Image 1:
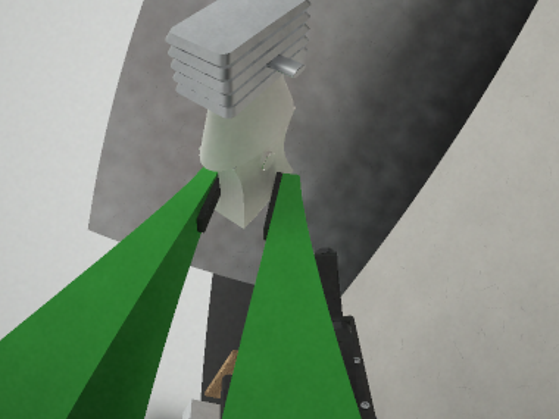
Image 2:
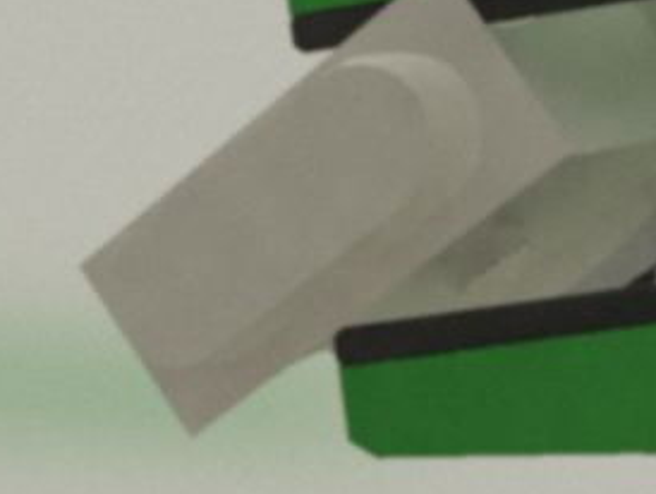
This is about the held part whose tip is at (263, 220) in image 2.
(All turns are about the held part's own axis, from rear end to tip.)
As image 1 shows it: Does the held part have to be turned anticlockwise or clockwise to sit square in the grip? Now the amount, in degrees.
anticlockwise, 28°

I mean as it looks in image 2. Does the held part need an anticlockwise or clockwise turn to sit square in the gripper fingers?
clockwise
